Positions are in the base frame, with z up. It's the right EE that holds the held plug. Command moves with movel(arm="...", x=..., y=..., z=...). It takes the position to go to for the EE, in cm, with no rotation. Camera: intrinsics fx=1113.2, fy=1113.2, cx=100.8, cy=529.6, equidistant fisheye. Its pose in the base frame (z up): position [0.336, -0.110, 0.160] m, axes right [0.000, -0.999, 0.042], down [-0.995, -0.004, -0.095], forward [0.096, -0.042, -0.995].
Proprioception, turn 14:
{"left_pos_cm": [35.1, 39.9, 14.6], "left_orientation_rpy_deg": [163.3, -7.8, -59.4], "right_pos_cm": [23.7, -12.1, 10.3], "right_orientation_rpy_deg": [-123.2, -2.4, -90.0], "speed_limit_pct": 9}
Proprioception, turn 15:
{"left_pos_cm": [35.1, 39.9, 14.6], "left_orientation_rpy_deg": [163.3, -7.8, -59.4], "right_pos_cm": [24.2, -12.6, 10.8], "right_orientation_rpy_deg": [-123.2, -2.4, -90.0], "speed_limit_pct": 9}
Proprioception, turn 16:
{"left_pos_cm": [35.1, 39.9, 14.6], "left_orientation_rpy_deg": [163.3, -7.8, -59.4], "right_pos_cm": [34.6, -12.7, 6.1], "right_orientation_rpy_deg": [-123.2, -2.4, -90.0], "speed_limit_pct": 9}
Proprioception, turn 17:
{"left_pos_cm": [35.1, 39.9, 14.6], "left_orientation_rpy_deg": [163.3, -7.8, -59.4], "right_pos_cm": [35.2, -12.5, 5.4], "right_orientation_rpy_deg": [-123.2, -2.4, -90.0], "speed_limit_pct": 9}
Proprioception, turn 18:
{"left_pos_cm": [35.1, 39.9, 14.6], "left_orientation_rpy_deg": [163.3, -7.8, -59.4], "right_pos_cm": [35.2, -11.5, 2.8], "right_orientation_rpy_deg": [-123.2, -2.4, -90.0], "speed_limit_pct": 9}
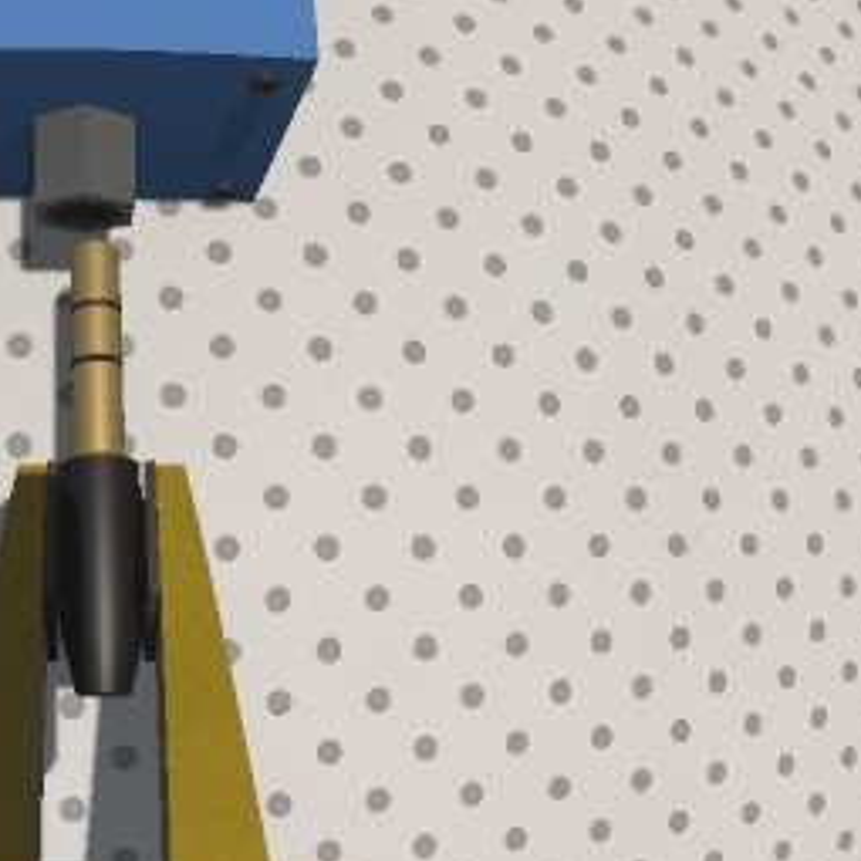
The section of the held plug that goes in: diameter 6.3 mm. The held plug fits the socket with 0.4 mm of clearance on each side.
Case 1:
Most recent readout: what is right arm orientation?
[-123.2, -2.4, -90.0]

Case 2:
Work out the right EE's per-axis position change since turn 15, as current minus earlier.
[11.0, 1.1, -8.0]

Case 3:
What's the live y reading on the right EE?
-11.5 cm

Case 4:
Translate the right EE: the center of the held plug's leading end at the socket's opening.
movel(arm="right", x=35.6, y=-11.3, z=3.0)
